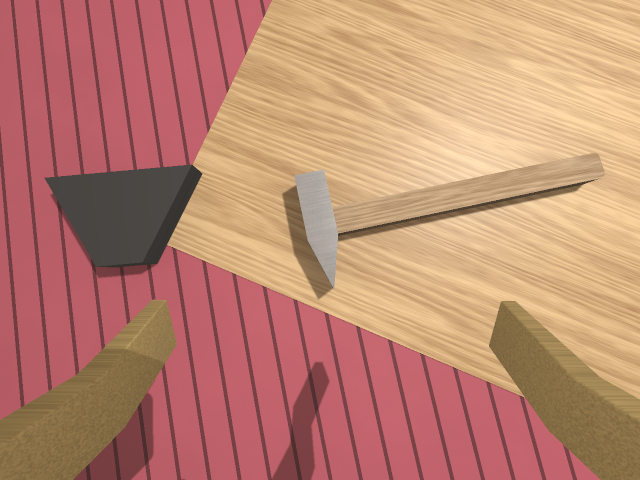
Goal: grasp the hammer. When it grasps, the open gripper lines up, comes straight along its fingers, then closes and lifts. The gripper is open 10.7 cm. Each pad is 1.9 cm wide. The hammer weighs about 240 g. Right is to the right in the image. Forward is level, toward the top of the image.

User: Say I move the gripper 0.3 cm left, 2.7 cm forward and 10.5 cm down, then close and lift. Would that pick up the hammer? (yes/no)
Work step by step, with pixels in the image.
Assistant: Open fingertips: (245, 259) and (401, 259)
Their height above the table: 1.1 cm
Way in: clear.
The fingers overlap it by 1.7 cm from their tips.
Width at the pads: 1.6 cm
Once gripped, the pads press on it about 15° from head-on.
Weight: about 240 g
Center of mass: (338, 217)
The pads can hold that.
Answer: yes

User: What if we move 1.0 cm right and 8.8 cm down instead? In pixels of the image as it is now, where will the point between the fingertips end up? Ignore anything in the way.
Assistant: (344, 302)

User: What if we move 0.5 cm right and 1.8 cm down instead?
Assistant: (343, 316)

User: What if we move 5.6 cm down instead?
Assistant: (328, 307)

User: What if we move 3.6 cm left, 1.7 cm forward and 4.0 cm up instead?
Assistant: (163, 270)

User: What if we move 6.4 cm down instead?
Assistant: (328, 305)

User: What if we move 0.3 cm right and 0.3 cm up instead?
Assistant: (342, 325)

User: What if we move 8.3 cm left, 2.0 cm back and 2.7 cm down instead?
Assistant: (129, 362)

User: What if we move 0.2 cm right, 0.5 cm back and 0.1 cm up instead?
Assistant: (337, 339)
